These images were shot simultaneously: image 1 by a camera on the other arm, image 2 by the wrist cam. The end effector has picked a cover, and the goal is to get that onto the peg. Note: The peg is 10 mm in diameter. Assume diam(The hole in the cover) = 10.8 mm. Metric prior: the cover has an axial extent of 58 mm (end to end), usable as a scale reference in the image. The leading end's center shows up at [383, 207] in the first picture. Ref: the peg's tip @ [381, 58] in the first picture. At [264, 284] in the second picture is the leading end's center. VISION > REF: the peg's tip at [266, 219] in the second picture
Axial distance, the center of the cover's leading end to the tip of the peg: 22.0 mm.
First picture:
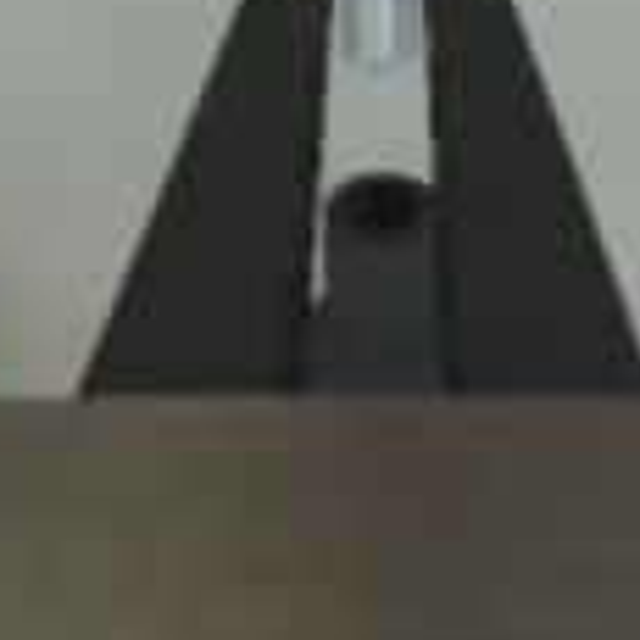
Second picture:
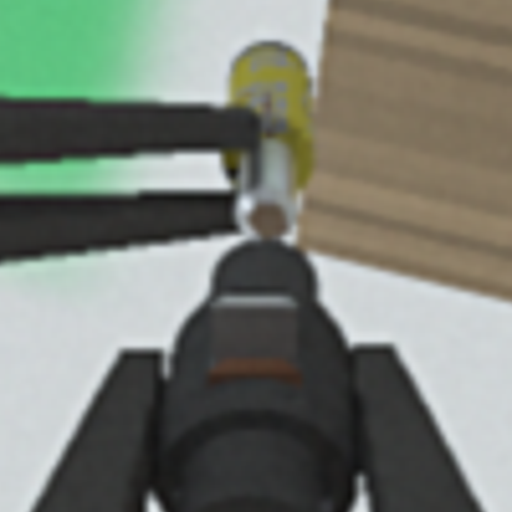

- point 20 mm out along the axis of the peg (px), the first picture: [383, 192]
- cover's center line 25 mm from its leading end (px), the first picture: [384, 363]
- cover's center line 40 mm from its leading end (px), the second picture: [256, 452]
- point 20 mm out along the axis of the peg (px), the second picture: [265, 278]
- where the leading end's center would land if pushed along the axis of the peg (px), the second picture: [265, 219]
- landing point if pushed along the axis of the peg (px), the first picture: [381, 59]
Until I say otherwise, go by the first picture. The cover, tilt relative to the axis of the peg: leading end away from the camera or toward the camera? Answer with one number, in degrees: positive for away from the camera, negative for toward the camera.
+1
